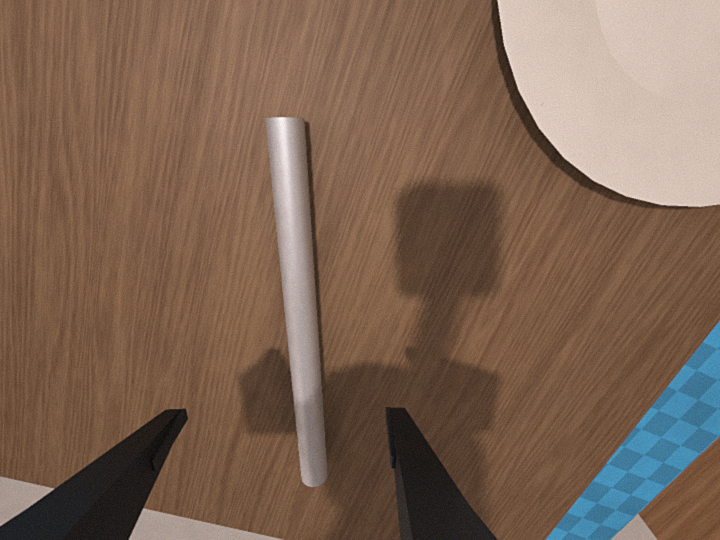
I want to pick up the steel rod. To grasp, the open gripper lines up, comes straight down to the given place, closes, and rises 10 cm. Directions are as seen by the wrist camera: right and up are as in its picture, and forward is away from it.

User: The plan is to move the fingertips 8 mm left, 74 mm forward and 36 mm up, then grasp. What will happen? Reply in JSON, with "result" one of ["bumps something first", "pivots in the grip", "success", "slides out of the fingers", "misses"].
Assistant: {"result": "success"}

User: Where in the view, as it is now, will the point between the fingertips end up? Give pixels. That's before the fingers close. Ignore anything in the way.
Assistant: (300, 288)

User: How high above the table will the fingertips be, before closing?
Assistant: 4 mm

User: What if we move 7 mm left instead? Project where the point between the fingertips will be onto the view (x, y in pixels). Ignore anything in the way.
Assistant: (265, 412)

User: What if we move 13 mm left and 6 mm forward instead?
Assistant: (251, 404)

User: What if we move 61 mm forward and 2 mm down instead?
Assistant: (312, 366)

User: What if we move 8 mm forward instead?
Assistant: (291, 403)
